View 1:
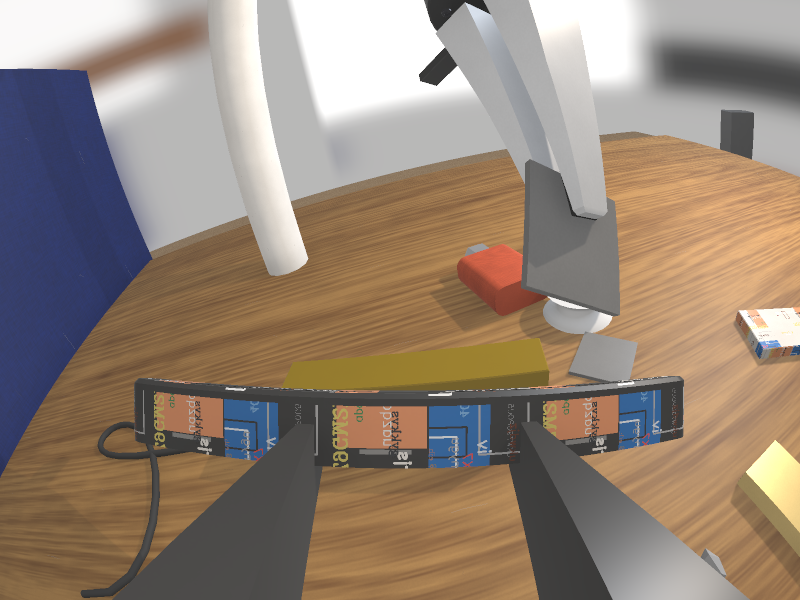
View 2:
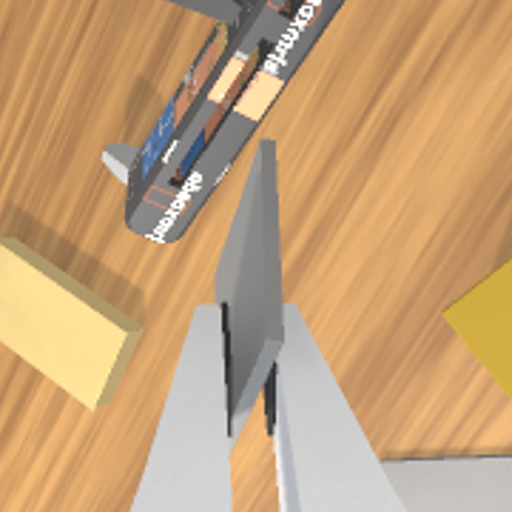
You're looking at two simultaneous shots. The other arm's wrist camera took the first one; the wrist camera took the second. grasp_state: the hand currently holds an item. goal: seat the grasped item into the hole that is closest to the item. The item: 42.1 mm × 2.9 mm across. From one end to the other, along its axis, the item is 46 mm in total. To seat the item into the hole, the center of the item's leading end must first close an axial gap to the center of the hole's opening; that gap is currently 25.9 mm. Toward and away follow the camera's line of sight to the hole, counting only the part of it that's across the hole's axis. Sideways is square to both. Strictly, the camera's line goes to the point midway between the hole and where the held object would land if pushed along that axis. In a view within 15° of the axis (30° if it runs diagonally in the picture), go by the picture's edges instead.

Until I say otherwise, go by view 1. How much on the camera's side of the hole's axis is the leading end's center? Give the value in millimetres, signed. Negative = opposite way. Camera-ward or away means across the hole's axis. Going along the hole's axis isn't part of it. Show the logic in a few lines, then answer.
View 1: leading end at (575, 303), hole at (580, 385)
View 2: leading end at (242, 211), hole at (218, 118)
Let g be the gap along the axis, d the offset away from view 1's camera, and s the offset to the right in view 1
s ≈ -0.6 mm
In view 1 it looks 26.2 mm out along the axis: 1.0 g + 0.05 d = 26.2
In view 2 it looks 19.0 mm out along the axis: 0.54 g + 0.71 d + 0.45 s = 19.0
Solving: g = 25.8 mm, d = 7.5 mm
Answer: -7.5

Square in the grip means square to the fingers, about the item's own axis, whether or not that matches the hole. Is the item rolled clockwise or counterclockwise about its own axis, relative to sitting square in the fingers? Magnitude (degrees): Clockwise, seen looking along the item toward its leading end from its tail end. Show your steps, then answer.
Across its leading end, its midline runs from (523, 287) to (616, 316)
Square in the fingers, that would run from (533, 284) to (606, 317)
So it's rolled about 12° clockwise
Answer: 12° clockwise

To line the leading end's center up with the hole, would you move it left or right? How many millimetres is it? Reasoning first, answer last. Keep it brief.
Leading end at (575, 303), hole at (580, 385)
Gap along the axis ≈ 25.9 mm
Pushed straight in, it lands at (578, 384)
Its miss has a component of 2.0 px left
Scale that way ≈ 3.17 px/mm
Offset = 2.0 / 3.17 = 0.6 mm
Answer: 0.6 mm right

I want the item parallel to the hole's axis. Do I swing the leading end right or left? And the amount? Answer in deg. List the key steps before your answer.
Leading end at (575, 303)
30 mm back along its center line: (575, 220)
If it were straight, that would be at (565, 215)
The difference has a component of 9.2 px right
At about 2.81 px/mm, that's 9.2 / 2.81 = 3.3 mm
Its tail end leans asin(3.3 / 30) = 6° that way, so its leading end points left
Answer: 6° right

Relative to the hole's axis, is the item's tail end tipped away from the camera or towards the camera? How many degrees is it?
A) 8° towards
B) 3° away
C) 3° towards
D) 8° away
D

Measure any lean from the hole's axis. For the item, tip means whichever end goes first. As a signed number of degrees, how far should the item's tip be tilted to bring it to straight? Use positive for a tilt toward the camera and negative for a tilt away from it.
-8°

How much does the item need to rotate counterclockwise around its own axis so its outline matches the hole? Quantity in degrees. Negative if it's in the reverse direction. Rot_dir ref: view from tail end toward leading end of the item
-17

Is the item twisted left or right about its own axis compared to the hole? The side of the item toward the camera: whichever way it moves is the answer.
Right

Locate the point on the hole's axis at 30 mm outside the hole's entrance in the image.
(575, 285)

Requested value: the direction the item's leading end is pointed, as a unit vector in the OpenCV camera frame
[-0.16, 0.96, -0.25]

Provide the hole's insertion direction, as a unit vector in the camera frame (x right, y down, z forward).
[0.00, 0.98, -0.18]

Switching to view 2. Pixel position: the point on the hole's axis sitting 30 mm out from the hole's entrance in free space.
(220, 201)

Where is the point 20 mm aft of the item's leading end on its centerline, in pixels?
(243, 289)

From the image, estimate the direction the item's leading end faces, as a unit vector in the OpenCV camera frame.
[0.03, -0.80, 0.60]

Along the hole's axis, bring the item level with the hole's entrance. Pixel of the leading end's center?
(239, 140)
